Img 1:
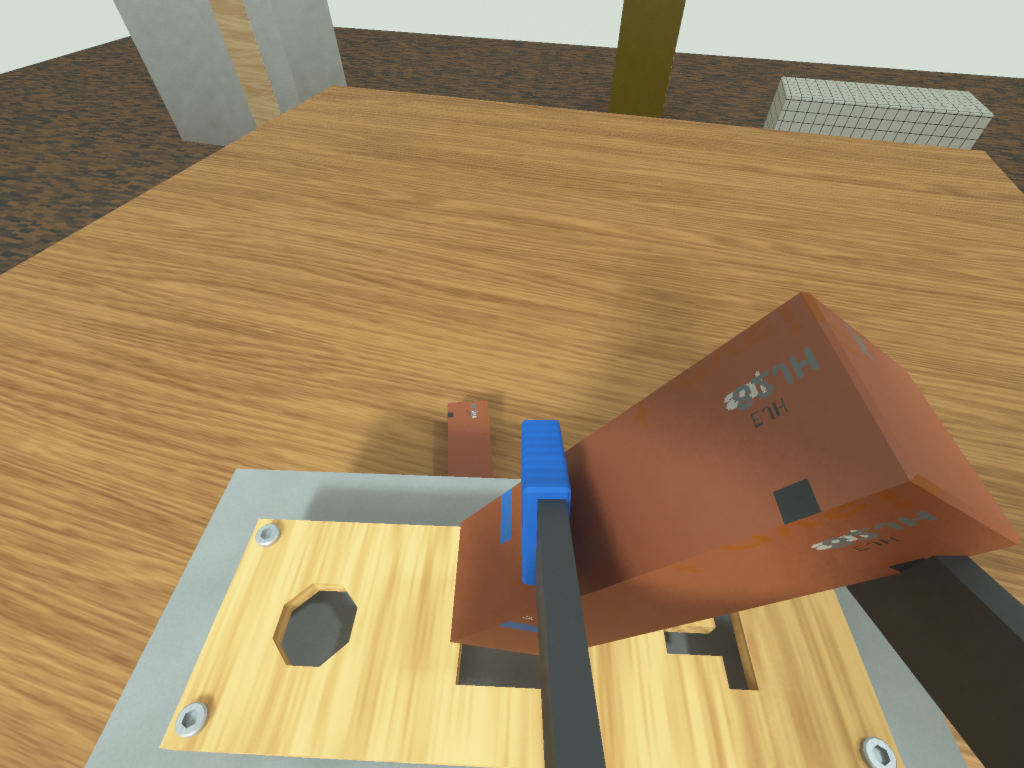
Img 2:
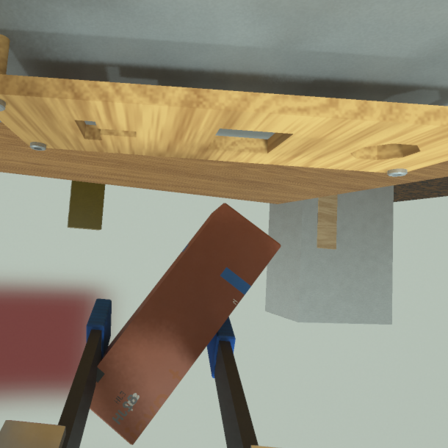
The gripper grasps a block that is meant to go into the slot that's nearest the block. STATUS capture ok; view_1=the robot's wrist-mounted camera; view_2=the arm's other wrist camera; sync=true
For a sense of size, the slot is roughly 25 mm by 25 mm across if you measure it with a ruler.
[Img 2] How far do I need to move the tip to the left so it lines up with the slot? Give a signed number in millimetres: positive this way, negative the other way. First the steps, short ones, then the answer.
Tip at (243, 226), slot at (245, 142)
Gap along the axis ≈ 31.5 mm
Pushed straight in, it lands at (248, 142)
Its miss has a component of 2.3 px to the right
Scale that way ≈ 2.79 px/mm
Offset = 2.3 / 2.79 = 0.8 mm
Final answer: 0.8

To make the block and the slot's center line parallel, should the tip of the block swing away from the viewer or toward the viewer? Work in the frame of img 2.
toward

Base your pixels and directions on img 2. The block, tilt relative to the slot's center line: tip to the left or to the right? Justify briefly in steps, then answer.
Tip at (243, 226)
50 mm back along its center line: (159, 337)
If it were straight, that would be at (236, 367)
The difference has a component of 76.8 px to the left
At about 2.87 px/mm, that's 76.8 / 2.87 = 26.8 mm
Its back end leans asin(26.8 / 50) = 32° that way, so its tip points to the right
Final answer: right

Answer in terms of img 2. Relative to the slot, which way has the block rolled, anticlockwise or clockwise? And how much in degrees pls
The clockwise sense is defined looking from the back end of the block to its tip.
2° anticlockwise

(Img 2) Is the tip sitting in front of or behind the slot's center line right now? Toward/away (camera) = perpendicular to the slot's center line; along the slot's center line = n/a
behind

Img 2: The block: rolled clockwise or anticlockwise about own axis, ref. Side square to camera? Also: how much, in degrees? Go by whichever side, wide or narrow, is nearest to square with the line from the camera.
8° clockwise
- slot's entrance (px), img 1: (508, 631)
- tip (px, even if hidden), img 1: (502, 588)
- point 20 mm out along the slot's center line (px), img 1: (507, 607)
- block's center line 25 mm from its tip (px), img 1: (577, 555)
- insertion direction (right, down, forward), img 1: [0.00, 0.67, 0.74]
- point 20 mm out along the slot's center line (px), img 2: (243, 195)
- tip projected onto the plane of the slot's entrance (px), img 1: (504, 629)
